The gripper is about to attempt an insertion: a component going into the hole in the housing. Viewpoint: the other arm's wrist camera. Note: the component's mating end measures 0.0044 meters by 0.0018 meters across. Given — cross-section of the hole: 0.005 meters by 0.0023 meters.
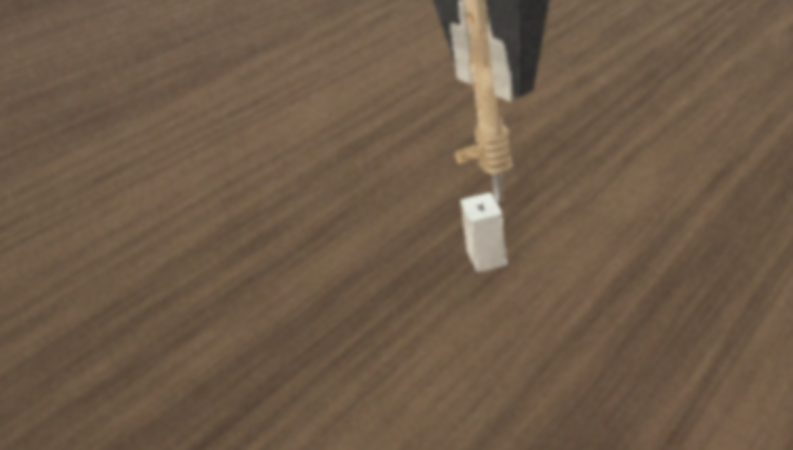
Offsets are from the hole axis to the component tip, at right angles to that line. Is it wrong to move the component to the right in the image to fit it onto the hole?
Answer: Yes
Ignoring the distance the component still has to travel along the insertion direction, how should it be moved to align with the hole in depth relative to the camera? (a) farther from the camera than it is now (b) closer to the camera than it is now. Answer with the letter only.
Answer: a
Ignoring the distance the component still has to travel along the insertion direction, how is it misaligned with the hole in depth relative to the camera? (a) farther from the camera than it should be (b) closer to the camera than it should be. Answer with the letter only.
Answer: b
